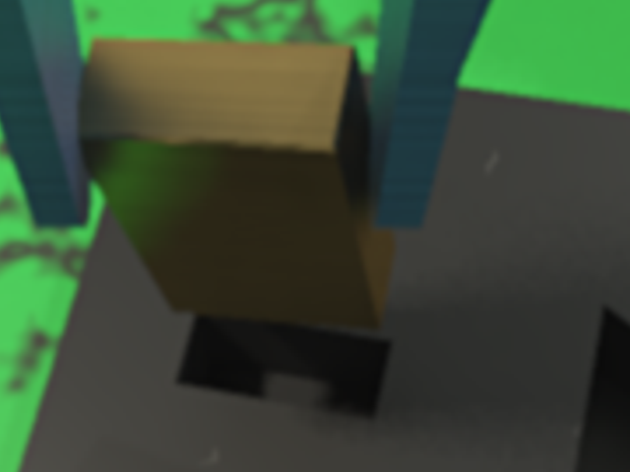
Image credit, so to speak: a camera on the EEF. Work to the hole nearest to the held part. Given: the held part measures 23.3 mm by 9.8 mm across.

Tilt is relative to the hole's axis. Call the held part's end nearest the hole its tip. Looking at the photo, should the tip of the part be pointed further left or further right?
It should be pointed further left.

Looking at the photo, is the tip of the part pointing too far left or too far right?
It's pointing too far right.

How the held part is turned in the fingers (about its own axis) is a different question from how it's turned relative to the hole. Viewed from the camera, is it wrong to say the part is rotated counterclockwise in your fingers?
Yes

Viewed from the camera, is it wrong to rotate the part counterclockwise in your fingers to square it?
No

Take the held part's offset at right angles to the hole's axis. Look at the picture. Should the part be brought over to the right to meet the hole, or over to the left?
left

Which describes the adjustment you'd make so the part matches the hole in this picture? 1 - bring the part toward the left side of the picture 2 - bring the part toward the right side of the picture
1

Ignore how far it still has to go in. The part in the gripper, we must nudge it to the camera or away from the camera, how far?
To the camera, 3.0 mm.

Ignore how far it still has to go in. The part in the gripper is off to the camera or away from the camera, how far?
Away from the camera, 3.0 mm.

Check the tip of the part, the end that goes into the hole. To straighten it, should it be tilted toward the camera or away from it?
Toward the camera

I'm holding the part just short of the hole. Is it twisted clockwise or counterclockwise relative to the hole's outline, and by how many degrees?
Counterclockwise, 2 degrees.

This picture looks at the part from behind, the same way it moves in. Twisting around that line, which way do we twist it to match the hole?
Clockwise.
